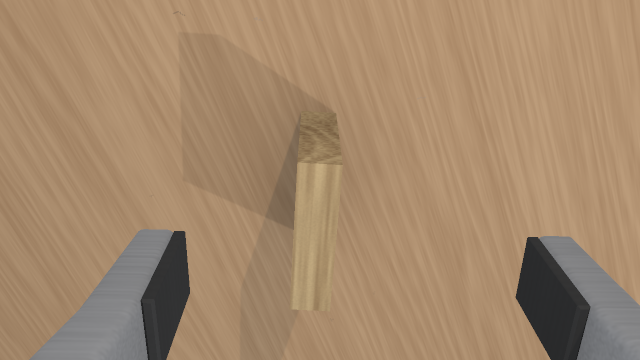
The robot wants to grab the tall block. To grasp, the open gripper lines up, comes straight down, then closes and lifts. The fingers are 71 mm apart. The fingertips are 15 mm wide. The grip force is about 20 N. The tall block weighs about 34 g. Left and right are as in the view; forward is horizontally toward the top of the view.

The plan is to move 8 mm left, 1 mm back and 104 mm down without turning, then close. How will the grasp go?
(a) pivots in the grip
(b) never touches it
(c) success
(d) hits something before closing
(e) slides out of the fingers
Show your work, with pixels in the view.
Open fingertips: [225, 121] and [408, 125]
Their height above the table: 28 mm
Way in: clear.
The fingers overlap it by 34 mm from their tips.
Width at the pads: 14 mm
Once gripped, the pads press on it head-on.
Weight: about 34 g
Center of mass: [314, 203], 29 mm horizontally from the middle of where it's gripped
The pads can hold that.
Answer: c

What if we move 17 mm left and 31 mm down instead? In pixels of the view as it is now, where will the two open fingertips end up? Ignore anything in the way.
[146, 200] and [415, 204]

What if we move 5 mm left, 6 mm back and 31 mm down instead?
[196, 220] and [459, 224]
